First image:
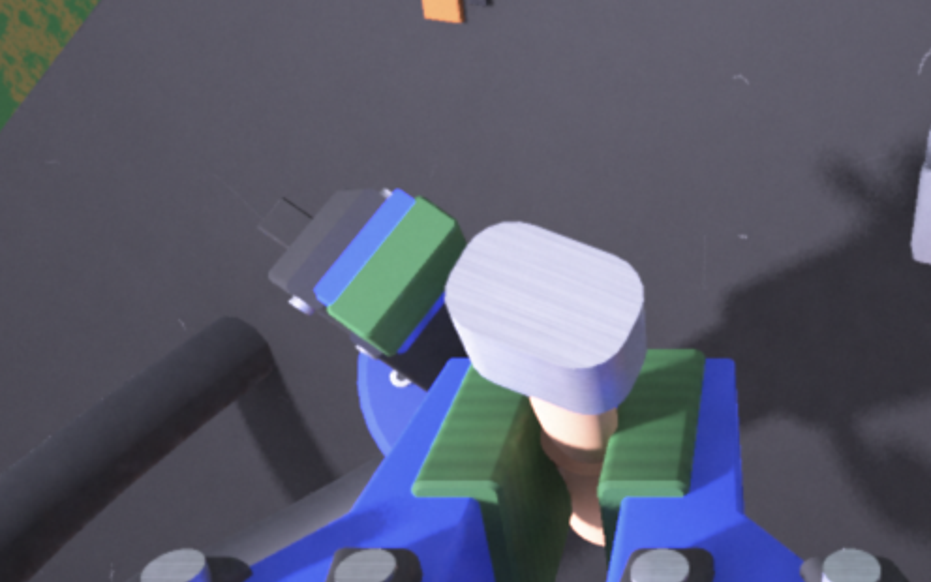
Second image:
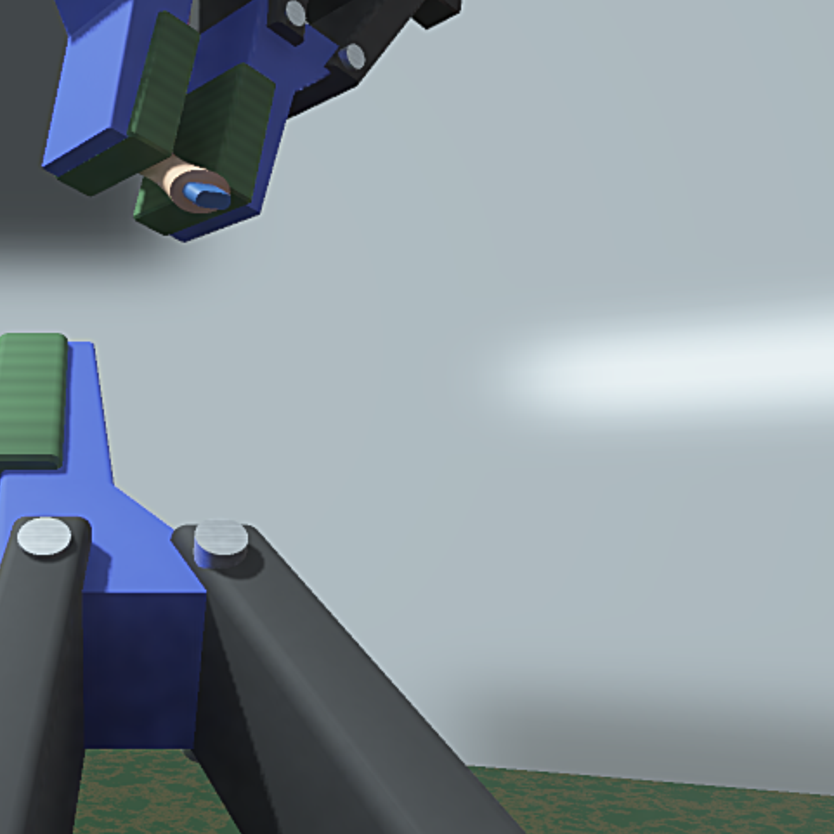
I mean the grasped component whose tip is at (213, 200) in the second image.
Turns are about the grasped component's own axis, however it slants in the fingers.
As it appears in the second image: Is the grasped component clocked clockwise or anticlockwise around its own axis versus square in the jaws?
anticlockwise

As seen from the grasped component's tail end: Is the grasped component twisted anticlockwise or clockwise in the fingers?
clockwise
